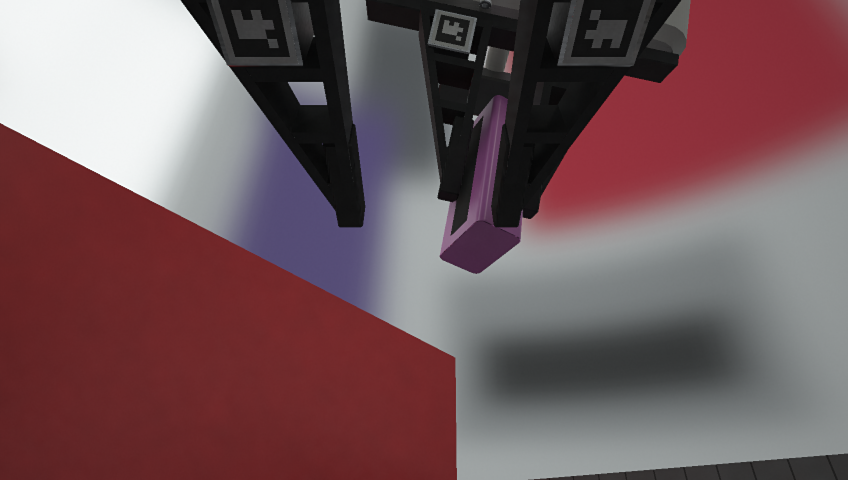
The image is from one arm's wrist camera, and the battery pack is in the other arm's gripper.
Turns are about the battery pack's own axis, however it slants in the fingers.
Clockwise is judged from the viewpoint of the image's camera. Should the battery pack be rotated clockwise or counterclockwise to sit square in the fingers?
Counterclockwise
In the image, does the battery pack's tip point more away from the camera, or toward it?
Toward
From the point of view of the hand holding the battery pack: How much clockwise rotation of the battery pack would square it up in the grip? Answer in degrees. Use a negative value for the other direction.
+19
